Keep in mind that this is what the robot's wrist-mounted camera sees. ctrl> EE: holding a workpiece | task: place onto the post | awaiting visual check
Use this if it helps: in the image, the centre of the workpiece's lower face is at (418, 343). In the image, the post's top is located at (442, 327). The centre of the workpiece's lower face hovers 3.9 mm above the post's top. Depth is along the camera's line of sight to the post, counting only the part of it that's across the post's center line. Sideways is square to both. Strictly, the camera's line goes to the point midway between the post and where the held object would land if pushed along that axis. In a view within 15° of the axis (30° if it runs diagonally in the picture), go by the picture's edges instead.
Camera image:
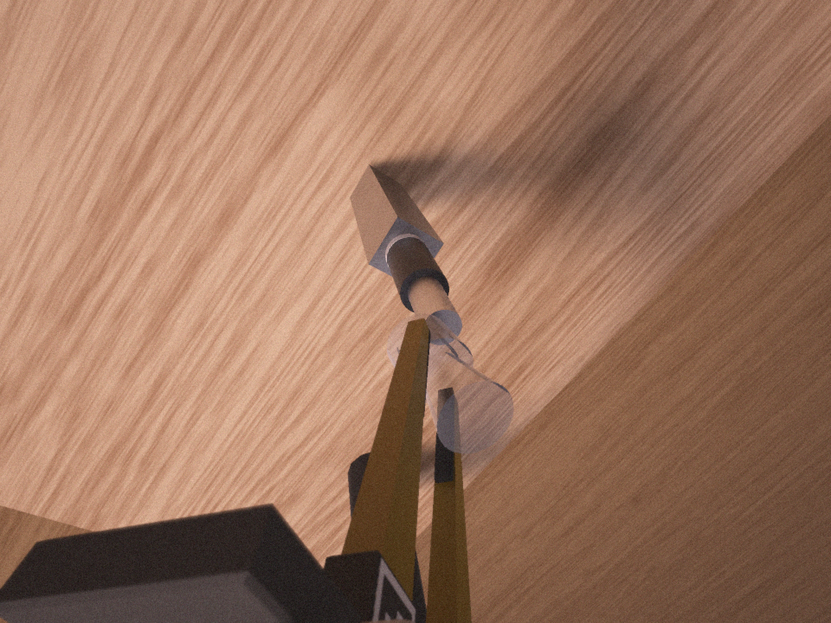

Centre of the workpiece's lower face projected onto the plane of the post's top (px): (416, 337)
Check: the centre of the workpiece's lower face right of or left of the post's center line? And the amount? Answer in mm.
10 mm left
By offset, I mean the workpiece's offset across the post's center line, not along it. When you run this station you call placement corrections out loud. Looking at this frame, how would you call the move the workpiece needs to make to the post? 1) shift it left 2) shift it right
2
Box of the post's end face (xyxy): [422, 309, 462, 345]
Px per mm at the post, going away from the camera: 2.4
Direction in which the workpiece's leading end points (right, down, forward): [-0.32, -0.36, 0.88]
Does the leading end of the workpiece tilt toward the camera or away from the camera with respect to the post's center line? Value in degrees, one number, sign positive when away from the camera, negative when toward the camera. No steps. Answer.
+2
